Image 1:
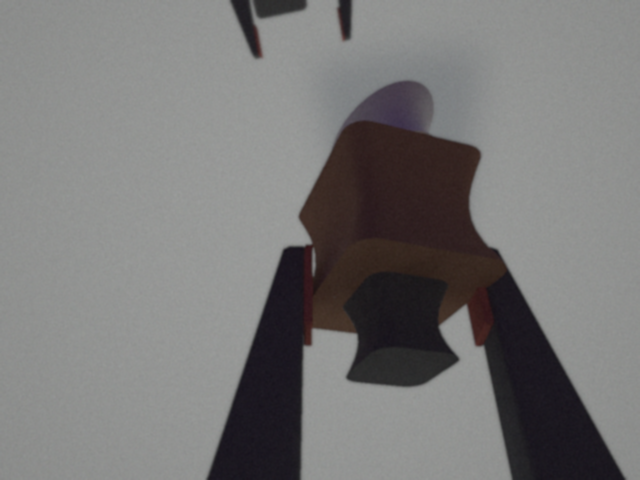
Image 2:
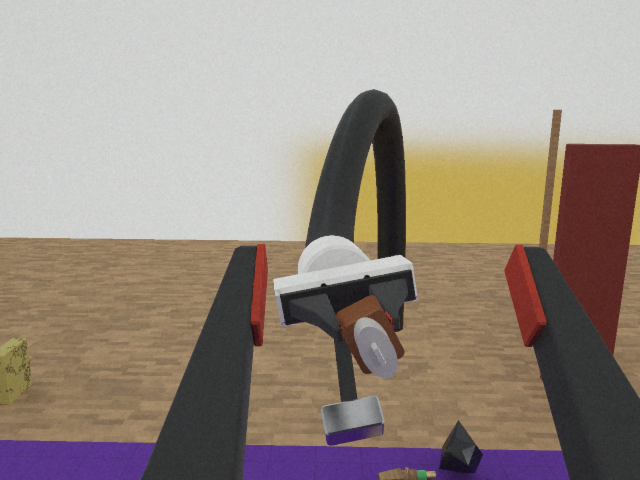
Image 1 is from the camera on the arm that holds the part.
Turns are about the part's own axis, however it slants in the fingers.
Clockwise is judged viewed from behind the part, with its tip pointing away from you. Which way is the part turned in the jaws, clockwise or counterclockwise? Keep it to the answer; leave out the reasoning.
clockwise
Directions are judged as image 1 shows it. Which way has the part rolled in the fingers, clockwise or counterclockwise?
clockwise
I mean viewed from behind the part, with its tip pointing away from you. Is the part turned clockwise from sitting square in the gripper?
yes
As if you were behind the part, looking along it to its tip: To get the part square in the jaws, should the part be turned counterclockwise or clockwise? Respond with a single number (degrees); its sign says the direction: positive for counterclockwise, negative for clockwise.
18
